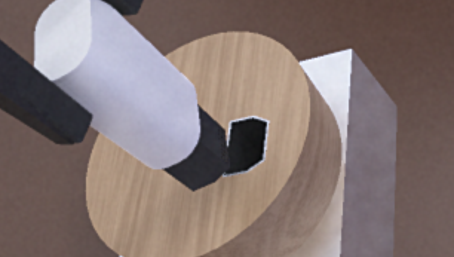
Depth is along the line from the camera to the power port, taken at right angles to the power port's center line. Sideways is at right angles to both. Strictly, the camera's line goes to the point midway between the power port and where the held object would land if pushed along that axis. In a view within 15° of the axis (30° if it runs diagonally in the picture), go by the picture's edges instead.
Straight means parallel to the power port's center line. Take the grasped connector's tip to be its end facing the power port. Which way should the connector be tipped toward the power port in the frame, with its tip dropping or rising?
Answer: dropping

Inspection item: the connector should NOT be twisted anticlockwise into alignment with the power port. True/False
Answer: True

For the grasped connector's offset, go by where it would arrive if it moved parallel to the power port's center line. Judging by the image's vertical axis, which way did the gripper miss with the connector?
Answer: Down

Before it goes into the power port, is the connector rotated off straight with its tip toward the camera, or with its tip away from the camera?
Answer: It's rotated with its tip away from the camera.

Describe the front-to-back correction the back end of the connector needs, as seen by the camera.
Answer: Leaning away from the camera
